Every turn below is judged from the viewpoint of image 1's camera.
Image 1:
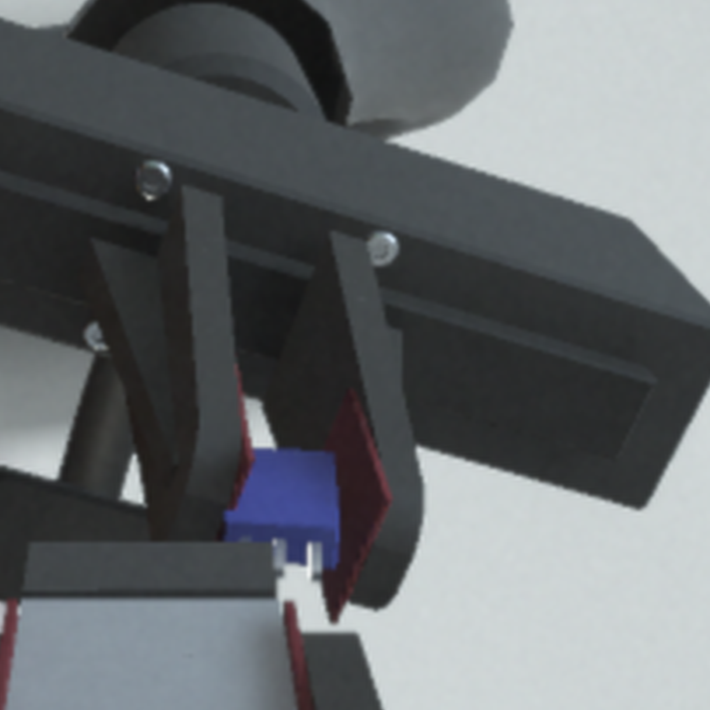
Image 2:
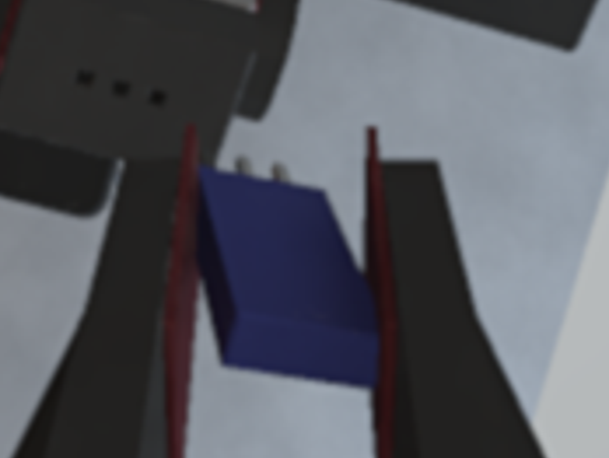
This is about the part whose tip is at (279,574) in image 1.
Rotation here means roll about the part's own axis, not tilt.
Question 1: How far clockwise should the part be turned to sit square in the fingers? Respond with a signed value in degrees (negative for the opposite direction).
15
